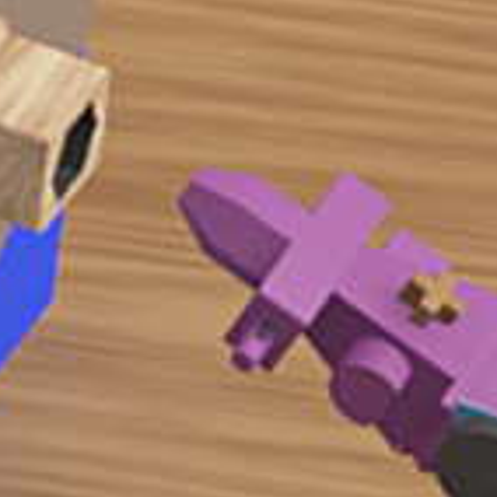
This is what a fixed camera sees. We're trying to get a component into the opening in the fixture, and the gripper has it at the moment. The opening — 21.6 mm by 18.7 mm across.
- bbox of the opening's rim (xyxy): [50, 102, 98, 201]
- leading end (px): (188, 184)
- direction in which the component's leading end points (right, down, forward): [-0.80, -0.59, 0.08]
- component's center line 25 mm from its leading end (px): (294, 261)
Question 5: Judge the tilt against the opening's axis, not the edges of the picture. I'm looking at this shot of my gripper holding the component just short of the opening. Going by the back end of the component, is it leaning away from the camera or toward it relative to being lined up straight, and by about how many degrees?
Away from the camera, 14°
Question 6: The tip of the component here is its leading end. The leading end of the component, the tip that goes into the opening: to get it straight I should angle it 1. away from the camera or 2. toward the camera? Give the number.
1
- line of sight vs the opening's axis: 73 degrees
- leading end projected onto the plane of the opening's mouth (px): (76, 142)
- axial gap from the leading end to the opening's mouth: 23.9 mm
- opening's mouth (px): (74, 152)
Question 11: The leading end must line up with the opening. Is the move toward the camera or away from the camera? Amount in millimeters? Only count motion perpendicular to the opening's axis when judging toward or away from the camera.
Unclear from this view: probably between 6.0 mm toward and 4.0 mm away. I'd look again from closer, or from another side.
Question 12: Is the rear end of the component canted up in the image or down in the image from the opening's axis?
down
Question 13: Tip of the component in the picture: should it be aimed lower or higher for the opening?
lower
